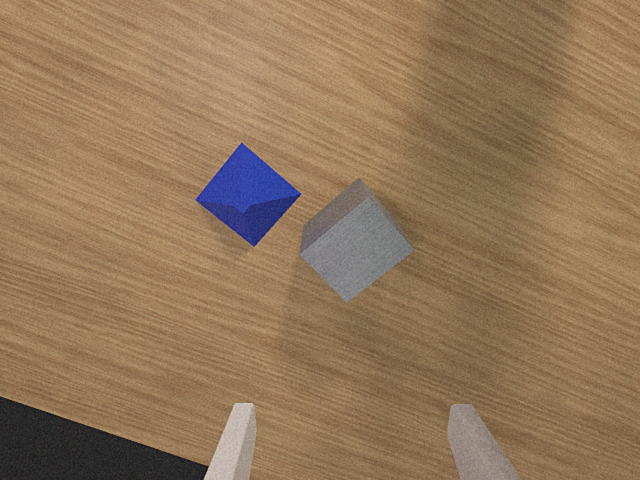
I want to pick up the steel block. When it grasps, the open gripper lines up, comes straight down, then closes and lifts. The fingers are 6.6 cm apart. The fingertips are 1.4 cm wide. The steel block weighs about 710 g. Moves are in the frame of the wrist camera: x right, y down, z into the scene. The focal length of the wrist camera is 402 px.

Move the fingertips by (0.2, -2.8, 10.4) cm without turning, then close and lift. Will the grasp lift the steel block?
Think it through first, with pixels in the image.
Open fingertips: (287, 294) and (397, 294)
Their height above the table: 3.1 cm
Way in: clear.
The fingers overlap it by 2.0 cm from their tips.
They meet a corner or a slope.
That's too steep for friction to hold.
Answer: No

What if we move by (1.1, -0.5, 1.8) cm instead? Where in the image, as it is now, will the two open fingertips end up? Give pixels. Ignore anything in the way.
(291, 383) and (462, 384)

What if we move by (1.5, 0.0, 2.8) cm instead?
(303, 387) and (463, 387)

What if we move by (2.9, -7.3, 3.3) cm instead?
(336, 211) and (491, 211)

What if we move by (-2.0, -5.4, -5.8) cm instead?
(107, 272) and (440, 273)
